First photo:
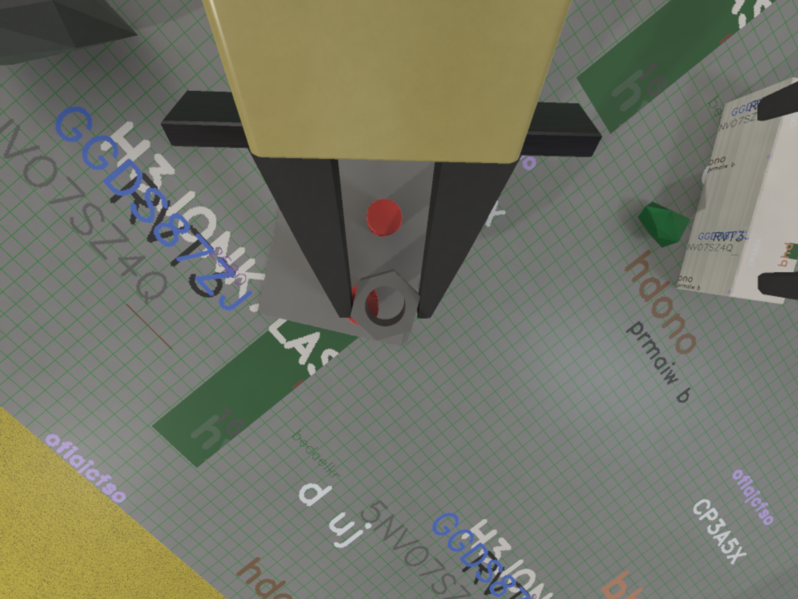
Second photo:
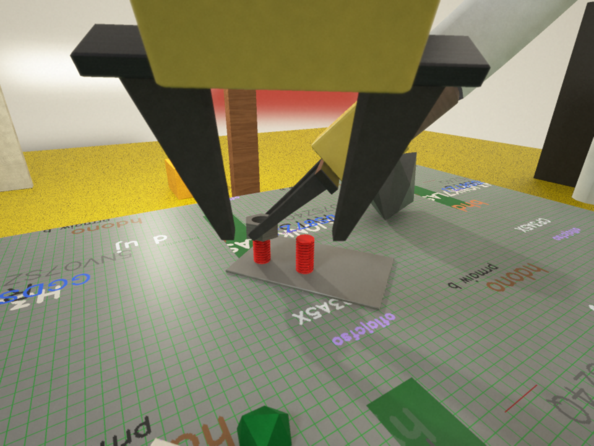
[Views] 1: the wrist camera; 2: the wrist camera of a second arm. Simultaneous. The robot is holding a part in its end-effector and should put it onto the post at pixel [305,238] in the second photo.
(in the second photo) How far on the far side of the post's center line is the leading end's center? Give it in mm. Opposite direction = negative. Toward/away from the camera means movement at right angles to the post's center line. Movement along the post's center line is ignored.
6.4
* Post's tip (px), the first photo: (384, 217)
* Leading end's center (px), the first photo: (385, 300)
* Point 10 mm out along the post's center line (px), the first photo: (385, 215)
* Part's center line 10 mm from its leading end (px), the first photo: (385, 304)
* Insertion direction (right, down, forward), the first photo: [-0.08, -0.16, 0.98]
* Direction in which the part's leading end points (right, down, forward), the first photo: [-0.04, -0.16, 0.99]
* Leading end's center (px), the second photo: (262, 234)
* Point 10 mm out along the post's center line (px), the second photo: (305, 227)
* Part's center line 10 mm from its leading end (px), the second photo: (261, 223)
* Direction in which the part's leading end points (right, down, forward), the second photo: [-0.02, 0.93, 0.37]
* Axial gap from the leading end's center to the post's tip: 0.7 mm
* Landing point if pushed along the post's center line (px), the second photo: (262, 235)
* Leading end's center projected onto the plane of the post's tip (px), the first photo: (385, 300)
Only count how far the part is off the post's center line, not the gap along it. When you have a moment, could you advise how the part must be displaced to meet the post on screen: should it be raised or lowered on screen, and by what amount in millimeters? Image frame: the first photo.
Raised, 36.6 mm
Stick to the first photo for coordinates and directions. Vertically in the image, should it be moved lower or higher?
Higher
